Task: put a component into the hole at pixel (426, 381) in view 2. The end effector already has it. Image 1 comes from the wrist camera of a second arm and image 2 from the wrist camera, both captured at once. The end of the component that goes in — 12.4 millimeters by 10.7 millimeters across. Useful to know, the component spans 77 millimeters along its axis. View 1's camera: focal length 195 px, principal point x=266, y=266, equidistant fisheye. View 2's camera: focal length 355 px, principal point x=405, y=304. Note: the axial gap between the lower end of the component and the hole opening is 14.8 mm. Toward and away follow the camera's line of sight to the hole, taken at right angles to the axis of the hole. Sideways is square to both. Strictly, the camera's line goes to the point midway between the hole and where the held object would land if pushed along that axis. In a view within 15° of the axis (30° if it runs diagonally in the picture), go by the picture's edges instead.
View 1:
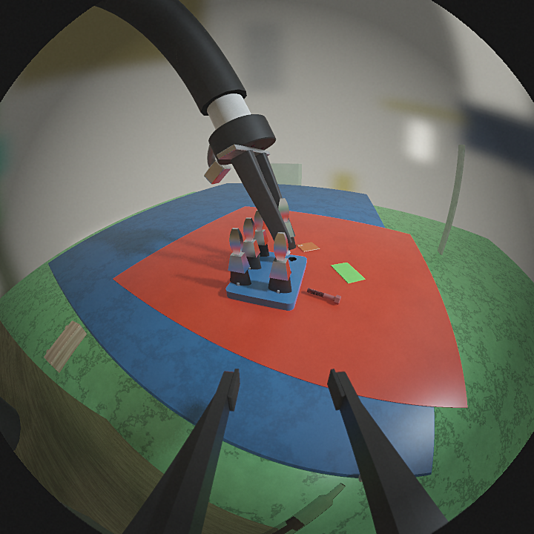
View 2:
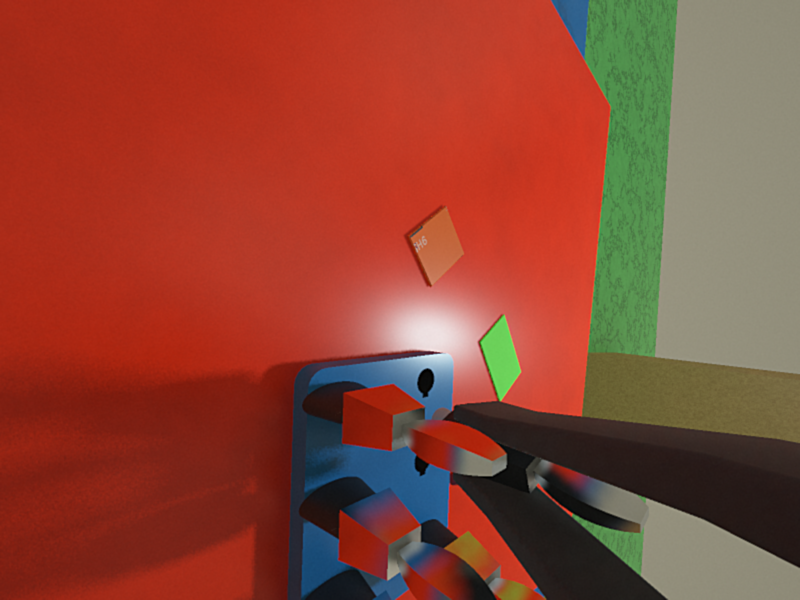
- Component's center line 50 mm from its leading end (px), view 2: x=548, y=472

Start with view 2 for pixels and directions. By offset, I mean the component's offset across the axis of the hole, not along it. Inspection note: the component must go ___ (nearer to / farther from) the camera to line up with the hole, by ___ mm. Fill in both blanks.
Farther from, 2.0 mm

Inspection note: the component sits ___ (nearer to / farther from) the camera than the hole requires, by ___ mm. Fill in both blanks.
Nearer to, 2.0 mm
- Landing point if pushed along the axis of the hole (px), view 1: x=286, y=262
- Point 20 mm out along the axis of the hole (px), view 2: x=459, y=389

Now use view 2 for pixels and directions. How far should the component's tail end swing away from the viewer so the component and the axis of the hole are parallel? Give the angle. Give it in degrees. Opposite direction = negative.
3
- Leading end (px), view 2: x=439, y=419
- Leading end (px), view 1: x=286, y=253
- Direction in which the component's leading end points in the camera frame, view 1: [0.11, 0.82, 0.56]
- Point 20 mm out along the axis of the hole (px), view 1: x=293, y=246
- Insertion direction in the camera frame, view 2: [-0.69, -0.03, 0.72]
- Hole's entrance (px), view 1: x=292, y=258
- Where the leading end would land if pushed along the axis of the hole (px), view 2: x=414, y=410
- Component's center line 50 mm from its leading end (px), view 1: x=284, y=219
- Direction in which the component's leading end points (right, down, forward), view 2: [-0.64, -0.10, 0.77]

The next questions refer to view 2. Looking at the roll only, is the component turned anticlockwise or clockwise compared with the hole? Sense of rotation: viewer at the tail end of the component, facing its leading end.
Anticlockwise

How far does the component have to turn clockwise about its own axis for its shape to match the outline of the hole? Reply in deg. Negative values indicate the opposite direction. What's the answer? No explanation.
24

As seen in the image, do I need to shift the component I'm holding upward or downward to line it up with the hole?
upward

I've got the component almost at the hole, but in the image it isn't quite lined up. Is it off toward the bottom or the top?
bottom

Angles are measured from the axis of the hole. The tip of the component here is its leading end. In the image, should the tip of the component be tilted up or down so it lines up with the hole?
down

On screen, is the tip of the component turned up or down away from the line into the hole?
up

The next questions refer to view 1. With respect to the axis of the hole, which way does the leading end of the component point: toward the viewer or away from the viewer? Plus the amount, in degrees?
Away, 3 deg

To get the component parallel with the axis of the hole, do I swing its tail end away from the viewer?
Yes
